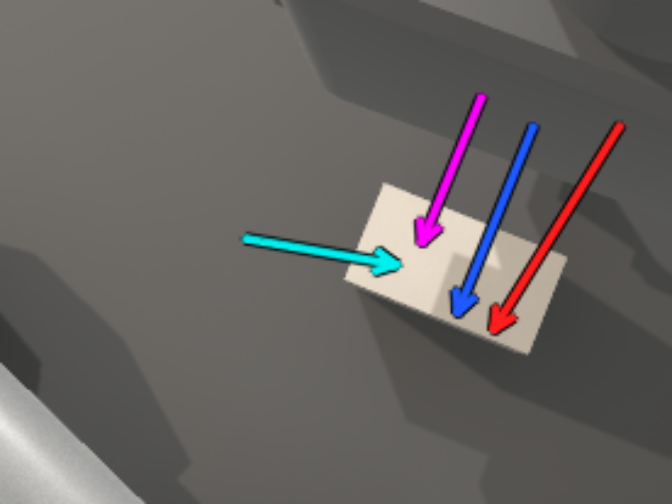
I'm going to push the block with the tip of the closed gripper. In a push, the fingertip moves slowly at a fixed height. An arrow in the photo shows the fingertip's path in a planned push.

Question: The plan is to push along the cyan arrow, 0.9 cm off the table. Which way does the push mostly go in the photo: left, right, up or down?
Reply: right

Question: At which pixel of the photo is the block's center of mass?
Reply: (454, 273)

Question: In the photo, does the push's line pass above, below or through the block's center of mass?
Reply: Through it

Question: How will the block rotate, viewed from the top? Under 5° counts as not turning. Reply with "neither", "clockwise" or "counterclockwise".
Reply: neither
